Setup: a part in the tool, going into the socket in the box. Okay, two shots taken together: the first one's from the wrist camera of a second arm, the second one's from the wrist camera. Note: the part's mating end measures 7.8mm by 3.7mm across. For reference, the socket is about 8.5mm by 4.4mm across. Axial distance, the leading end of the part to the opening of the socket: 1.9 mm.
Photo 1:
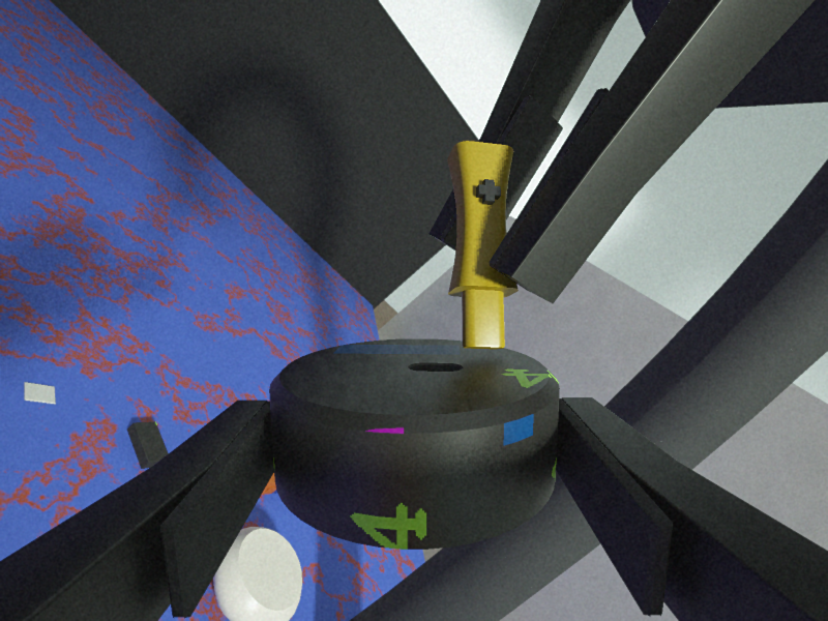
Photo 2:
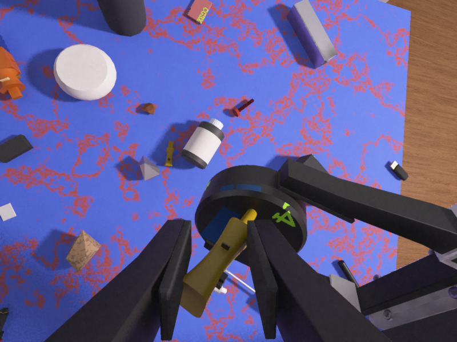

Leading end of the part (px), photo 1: [483, 347]
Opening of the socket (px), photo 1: [435, 367]
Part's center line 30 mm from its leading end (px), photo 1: [480, 191]
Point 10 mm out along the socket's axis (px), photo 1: [435, 307]
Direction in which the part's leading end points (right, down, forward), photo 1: [-0.01, 0.98, -0.18]
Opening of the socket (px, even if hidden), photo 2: [253, 230]
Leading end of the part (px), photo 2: [250, 216]
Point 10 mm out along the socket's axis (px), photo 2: [250, 252]
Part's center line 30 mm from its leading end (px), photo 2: [205, 277]
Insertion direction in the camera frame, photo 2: [0.22, -0.62, 0.76]
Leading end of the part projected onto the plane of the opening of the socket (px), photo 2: [251, 212]
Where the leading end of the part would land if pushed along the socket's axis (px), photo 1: [483, 357]
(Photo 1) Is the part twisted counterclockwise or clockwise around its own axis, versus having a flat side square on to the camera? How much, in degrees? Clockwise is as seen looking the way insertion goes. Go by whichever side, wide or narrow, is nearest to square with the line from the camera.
Counterclockwise, 20°
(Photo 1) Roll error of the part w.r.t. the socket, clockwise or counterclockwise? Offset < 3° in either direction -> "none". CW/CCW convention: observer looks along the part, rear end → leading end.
Counterclockwise
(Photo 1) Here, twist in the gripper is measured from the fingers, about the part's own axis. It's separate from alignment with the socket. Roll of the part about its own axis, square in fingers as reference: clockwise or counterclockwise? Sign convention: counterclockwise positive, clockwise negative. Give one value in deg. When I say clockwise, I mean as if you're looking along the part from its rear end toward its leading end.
-15
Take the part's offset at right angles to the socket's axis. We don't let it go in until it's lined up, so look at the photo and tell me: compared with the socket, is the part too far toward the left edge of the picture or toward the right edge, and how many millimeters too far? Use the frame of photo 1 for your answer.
Toward the right edge, 8.2 mm
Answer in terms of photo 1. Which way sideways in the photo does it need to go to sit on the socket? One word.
left
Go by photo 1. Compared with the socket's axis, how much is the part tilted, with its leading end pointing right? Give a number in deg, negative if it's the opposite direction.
+1
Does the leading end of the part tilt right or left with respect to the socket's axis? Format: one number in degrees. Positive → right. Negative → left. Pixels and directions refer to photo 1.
+1
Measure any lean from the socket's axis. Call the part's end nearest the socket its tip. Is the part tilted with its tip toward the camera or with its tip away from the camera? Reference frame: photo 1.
It's tilted 19° with its tip toward the camera.
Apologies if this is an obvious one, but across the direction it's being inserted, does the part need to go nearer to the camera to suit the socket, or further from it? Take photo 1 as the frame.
nearer
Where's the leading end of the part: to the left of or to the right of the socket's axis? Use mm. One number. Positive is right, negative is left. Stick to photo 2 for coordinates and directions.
-2.1
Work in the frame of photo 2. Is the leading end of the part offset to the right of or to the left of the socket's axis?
Left
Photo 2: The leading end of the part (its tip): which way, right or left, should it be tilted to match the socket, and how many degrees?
Left, 17°
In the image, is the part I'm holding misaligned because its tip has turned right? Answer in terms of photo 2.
Yes
